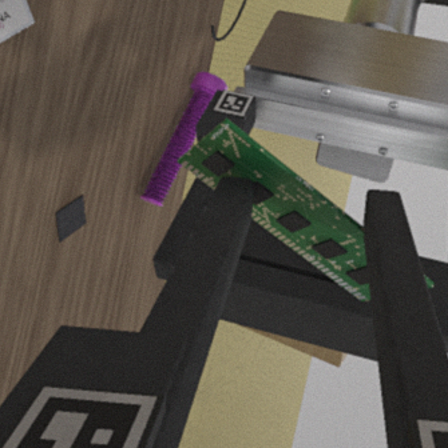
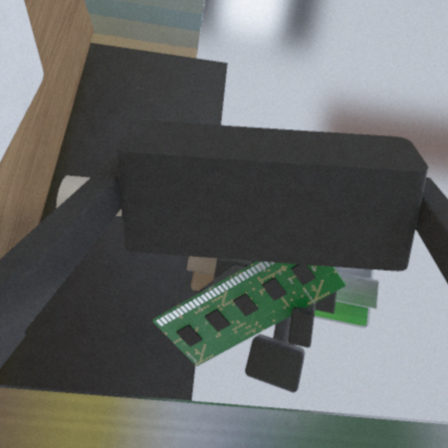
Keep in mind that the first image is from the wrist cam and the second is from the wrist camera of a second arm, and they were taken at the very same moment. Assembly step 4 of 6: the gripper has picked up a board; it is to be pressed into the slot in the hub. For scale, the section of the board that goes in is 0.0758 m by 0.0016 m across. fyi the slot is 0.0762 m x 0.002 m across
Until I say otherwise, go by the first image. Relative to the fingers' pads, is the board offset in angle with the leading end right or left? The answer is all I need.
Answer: Left
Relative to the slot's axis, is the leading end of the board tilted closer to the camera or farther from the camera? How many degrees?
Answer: Farther, 14°
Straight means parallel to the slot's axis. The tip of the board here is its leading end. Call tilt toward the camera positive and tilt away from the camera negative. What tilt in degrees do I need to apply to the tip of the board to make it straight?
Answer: +14°
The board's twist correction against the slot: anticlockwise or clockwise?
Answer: The twist correction is anticlockwise.
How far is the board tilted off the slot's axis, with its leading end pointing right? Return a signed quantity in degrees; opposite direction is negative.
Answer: -30
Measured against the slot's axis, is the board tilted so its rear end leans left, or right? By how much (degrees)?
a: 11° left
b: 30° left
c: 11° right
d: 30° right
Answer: d
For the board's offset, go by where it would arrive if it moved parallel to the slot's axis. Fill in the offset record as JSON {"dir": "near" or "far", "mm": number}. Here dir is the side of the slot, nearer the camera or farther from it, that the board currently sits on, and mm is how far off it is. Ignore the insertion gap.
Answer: {"dir": "far", "mm": 1}
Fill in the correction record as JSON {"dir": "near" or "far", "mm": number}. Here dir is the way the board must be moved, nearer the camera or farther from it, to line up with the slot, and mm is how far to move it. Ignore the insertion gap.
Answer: {"dir": "near", "mm": 1}
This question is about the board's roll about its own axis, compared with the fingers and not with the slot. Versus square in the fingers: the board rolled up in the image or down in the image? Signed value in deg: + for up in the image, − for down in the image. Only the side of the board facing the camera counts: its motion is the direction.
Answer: 21
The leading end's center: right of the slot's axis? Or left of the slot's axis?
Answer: Left
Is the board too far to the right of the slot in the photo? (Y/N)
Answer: N
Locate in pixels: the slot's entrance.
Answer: [294, 270]
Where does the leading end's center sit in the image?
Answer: [274, 232]
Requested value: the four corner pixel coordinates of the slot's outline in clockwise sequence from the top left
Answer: [195, 242], [400, 293], [400, 299], [193, 247]
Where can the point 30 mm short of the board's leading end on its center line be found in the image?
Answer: [329, 209]
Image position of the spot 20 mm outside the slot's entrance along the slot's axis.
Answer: [296, 242]
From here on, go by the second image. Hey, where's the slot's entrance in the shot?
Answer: [249, 230]
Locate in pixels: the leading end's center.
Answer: [230, 277]
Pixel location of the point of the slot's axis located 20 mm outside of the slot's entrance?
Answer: [247, 271]
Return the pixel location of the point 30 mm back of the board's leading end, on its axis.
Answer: [267, 321]
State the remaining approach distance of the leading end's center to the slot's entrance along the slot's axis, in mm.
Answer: 24 mm
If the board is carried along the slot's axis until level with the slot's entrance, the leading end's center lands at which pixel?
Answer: [231, 227]
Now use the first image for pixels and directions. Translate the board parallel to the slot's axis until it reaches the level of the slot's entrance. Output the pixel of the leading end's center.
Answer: [274, 267]
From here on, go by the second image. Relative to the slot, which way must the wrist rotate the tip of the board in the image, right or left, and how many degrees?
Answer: Right, 33 degrees
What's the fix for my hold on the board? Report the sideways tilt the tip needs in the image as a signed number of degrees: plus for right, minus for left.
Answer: 33°
